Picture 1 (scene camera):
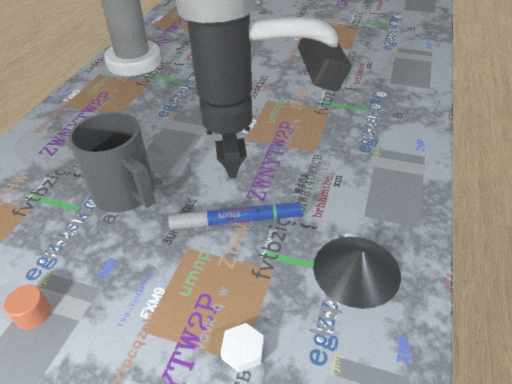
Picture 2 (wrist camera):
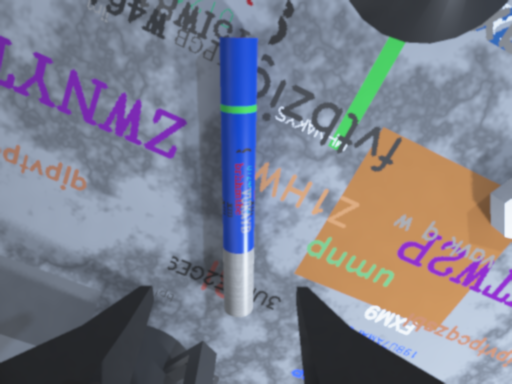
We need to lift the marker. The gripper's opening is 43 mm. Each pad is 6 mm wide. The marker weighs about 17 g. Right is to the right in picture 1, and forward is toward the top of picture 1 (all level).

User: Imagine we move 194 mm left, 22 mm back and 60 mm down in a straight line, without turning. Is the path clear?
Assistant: No
